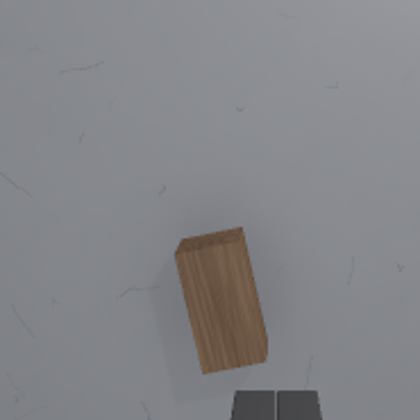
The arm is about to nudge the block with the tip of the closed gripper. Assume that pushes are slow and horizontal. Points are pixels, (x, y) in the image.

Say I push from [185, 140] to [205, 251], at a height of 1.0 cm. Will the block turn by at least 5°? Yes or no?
No
